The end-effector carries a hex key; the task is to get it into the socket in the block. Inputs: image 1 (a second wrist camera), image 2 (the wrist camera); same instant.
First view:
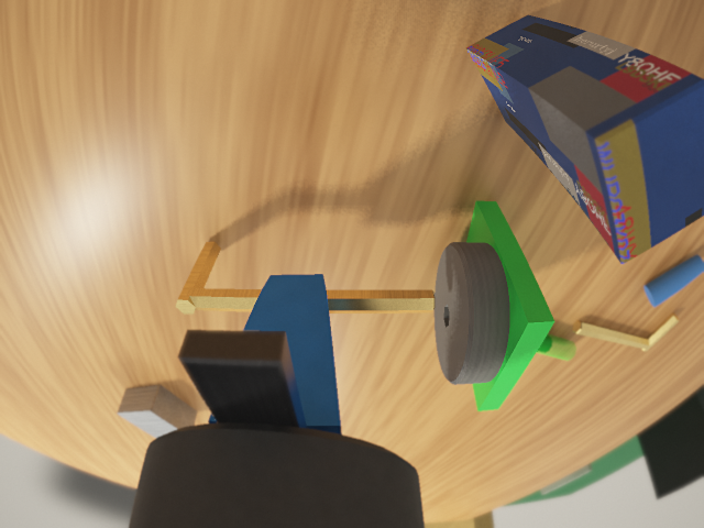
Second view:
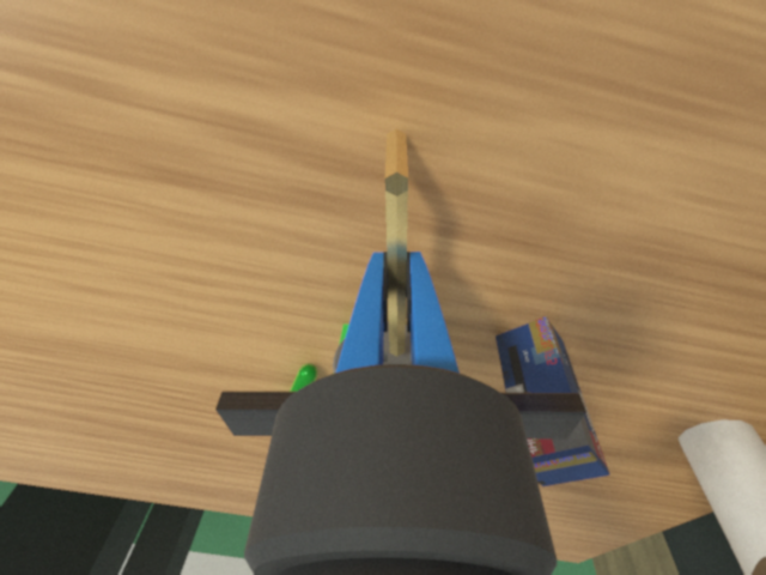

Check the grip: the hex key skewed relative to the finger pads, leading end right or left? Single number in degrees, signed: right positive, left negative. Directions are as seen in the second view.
0
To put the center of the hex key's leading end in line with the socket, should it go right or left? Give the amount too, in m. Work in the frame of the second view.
0.0080 m left
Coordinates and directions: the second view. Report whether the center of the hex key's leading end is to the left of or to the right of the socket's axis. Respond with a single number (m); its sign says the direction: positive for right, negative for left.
0.0080
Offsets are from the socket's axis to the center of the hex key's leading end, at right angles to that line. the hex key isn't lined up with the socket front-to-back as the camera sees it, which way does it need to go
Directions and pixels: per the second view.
back, away from the camera
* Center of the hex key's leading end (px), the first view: [433, 301]
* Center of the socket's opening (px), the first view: [446, 316]
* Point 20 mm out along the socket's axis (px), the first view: [389, 316]
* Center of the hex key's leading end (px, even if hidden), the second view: [397, 349]
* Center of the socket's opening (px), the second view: [379, 356]
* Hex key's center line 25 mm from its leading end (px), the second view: [397, 311]
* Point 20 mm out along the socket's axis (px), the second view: [378, 328]
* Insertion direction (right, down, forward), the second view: [0.03, 0.73, 0.68]
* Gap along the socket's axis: 0.0062 m
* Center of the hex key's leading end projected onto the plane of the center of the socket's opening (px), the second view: [397, 358]
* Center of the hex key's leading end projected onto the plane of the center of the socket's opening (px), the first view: [451, 301]
